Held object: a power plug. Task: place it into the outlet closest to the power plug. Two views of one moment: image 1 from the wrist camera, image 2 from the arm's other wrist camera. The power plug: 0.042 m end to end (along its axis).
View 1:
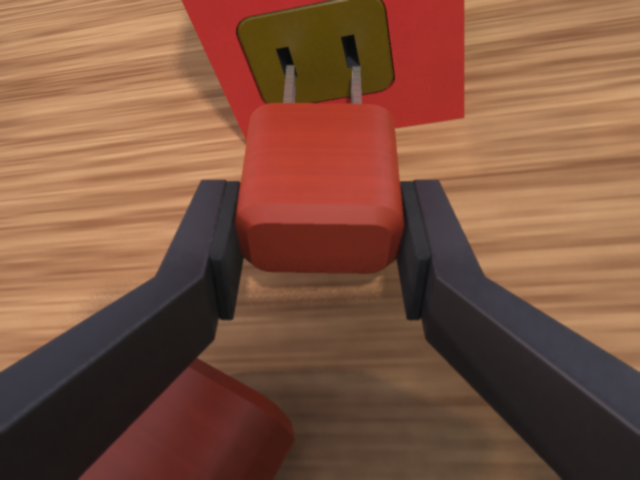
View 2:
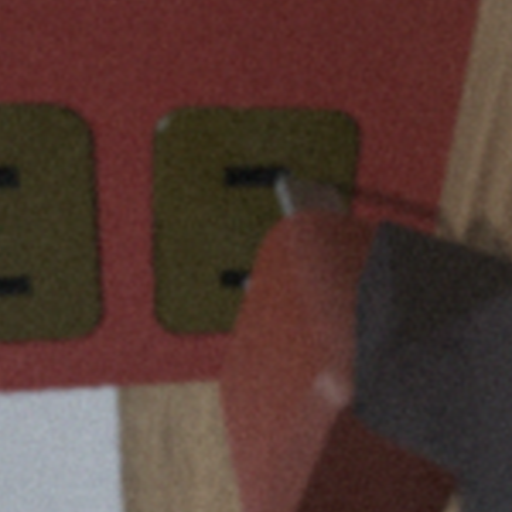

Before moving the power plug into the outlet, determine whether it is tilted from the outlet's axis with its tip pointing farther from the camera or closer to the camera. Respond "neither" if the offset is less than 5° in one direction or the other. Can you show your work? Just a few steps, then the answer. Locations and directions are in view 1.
If it were straight, the power plug would be seen about 39° from end-on
It's seen about 37° from end-on
Its rear end leans 39 - 37 = 2° closer to the camera, so its tip points farther from the camera
=> neither

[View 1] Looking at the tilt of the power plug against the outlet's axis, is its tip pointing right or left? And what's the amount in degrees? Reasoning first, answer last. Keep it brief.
Tip at [323, 78]
30 mm back along its center line: [320, 192]
If it were straight, that would be at [322, 196]
The difference has a component of 2.1 px left
At about 6.04 px/mm, that's 2.1 / 6.04 = 0.3 mm
Its rear end leans asin(0.3 / 30) = 1° that way, so its tip points right
=> 1° right

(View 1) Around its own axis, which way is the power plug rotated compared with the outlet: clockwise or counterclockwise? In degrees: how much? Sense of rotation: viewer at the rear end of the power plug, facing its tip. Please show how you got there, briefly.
Across its tip, its midline runs from [287, 78] to [359, 78]
Matched to the outlet, that would run from [288, 84] to [358, 72]
So it's rolled about 12° clockwise
=> 12° clockwise

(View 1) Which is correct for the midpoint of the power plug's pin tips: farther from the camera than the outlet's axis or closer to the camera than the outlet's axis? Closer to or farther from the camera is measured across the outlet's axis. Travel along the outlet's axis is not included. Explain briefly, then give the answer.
View 1: tip at [323, 78], outlet at [318, 57]
View 2: tip at [288, 237], outlet at [254, 230]
Let g be the gap along the axis, d the offset away from view 1's camera, and s the offset to the right in view 1
s ≈ 1.0 mm
In view 1 it looks 3.9 mm out along the axis: 0.6 g + 0.8 d - 0.01 s = 3.9
In view 2 it looks 3.3 mm across the axis (right is positive): 0.82 d + 0.57 s = 3.3
Solving: g = 2.1 mm, d = 3.3 mm
=> farther
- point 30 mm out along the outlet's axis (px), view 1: [316, 173]
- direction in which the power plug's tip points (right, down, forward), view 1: [0.02, -0.80, 0.60]
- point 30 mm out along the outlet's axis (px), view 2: [317, 395]
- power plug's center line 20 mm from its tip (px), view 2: [324, 342]
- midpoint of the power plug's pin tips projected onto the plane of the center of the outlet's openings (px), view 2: [284, 227]
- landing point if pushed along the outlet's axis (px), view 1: [323, 71]
